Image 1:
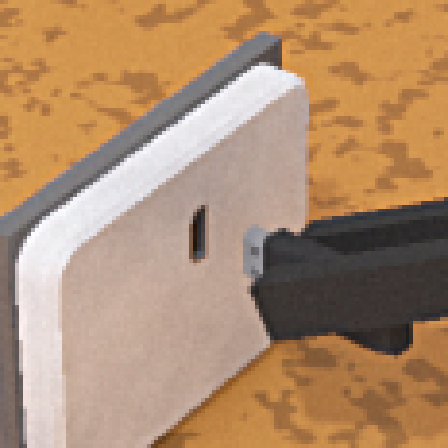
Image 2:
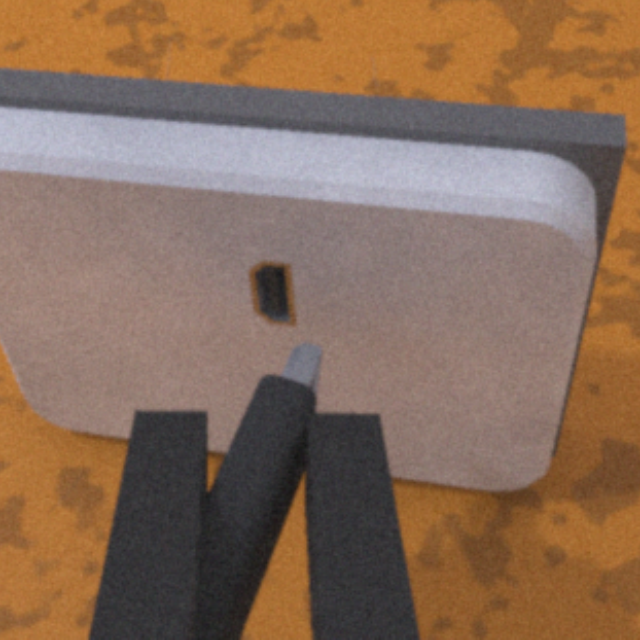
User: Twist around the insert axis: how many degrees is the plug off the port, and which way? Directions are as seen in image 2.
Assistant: 4.9°, clockwise
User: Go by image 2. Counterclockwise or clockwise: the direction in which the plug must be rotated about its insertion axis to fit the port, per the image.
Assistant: counterclockwise
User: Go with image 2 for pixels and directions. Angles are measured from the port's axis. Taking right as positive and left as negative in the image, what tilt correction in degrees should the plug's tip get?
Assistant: -9.4°
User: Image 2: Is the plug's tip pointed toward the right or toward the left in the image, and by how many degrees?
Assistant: Toward the right, 9.4°
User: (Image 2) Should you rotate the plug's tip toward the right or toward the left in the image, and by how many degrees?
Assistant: Toward the left, 9.4°
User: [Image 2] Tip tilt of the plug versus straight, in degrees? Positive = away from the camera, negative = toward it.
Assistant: +6.4°
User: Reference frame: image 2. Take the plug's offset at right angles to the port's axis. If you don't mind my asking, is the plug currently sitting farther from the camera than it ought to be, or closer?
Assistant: farther
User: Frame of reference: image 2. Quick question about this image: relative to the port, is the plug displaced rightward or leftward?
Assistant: It's displaced rightward.
